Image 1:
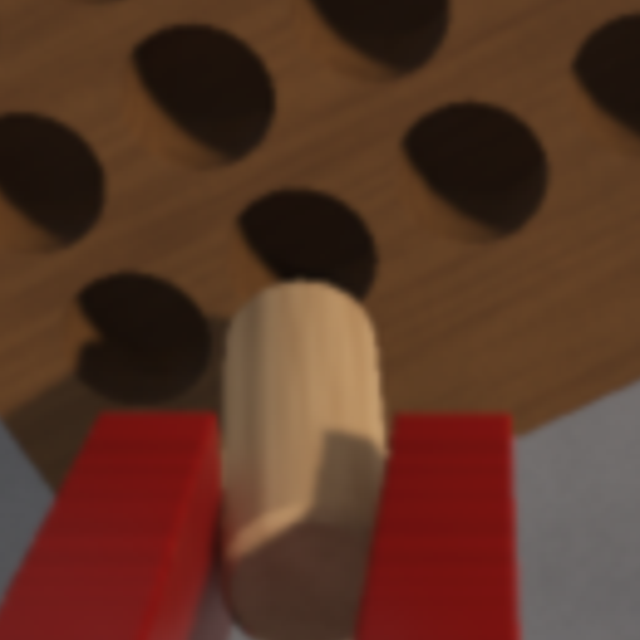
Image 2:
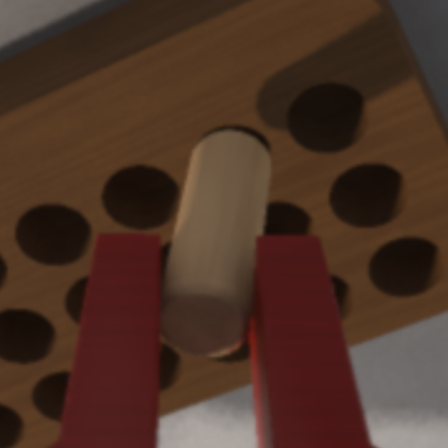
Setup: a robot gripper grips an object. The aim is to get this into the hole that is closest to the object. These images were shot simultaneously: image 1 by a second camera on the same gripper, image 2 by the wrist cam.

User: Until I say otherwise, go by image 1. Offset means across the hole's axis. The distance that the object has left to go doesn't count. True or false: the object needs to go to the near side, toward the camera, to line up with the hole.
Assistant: True
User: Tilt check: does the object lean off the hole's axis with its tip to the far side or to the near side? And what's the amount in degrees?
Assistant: far side, 2°
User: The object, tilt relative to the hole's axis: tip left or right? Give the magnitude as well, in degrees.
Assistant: left, 7°
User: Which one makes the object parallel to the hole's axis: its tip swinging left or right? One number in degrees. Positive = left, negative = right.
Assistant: -7
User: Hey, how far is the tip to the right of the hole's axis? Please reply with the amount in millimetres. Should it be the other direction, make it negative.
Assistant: 1.7
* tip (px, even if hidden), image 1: (300, 344)
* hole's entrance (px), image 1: (301, 258)
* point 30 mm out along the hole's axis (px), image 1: (245, 451)
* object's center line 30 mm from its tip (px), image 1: (307, 554)
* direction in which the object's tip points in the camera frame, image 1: [-0.13, -0.41, 0.90]
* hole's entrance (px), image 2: (232, 159)
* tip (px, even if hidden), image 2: (231, 161)
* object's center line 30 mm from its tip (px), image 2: (206, 303)
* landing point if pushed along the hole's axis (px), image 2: (230, 135)
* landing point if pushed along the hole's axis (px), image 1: (311, 305)
